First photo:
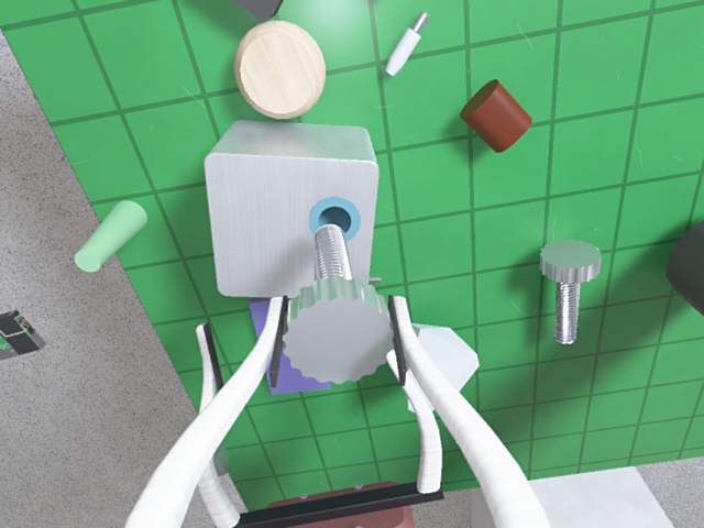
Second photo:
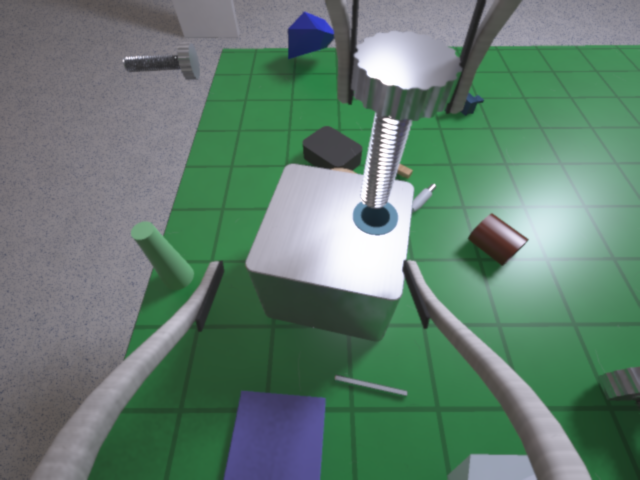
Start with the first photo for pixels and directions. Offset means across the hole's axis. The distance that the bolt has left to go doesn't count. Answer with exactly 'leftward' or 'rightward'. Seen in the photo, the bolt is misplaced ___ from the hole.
leftward
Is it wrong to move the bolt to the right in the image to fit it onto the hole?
No
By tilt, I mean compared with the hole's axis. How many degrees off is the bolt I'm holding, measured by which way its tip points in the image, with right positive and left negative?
-3°
